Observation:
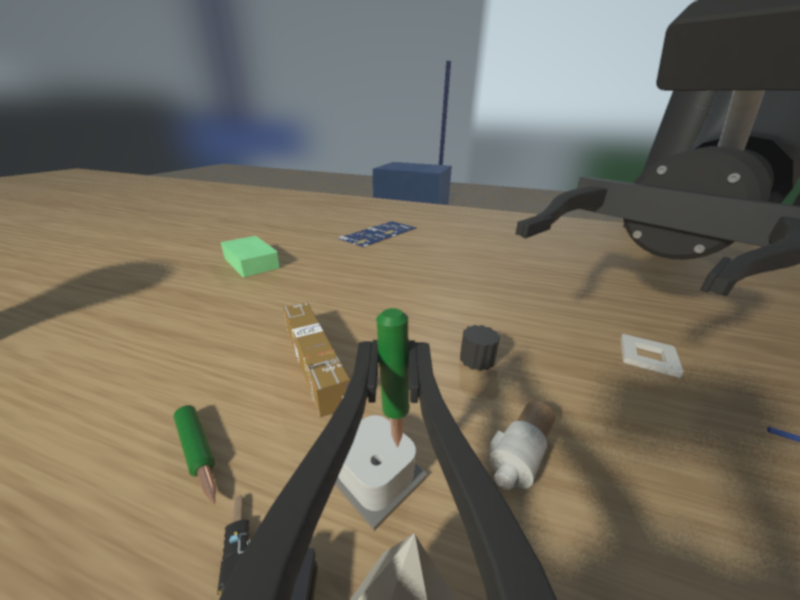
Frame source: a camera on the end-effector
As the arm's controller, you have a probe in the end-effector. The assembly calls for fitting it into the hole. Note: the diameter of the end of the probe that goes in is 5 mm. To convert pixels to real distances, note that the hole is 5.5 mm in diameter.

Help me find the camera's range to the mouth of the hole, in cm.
15.9 cm
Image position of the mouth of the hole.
(376, 459)
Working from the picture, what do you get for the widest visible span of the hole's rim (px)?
13
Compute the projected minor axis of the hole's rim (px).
11
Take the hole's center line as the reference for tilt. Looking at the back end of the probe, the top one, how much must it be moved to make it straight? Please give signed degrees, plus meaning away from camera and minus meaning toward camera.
-3°
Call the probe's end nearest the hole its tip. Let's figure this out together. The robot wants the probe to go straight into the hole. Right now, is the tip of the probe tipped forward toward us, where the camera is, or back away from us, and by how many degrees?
Forward toward us, 3 degrees.
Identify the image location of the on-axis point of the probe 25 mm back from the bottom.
(395, 401)
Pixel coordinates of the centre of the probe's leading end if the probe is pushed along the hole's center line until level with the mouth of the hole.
(397, 461)
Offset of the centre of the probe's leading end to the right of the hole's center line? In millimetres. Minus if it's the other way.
8.8
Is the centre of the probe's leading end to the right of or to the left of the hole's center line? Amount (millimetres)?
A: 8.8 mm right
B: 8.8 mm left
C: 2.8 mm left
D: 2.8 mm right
A
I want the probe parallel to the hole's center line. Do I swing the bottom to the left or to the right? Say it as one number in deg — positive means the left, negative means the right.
3
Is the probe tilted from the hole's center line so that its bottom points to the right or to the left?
Right
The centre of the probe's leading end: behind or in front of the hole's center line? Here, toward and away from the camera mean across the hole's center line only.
In front
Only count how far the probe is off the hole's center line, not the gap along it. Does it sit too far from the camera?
No.
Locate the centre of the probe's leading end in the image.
(397, 446)
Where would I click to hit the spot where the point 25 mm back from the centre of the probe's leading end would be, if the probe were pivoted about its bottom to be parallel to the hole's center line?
(398, 403)
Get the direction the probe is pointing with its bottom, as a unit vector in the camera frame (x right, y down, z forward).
[0.02, 0.89, 0.45]
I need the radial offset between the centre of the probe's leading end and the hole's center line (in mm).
8.8
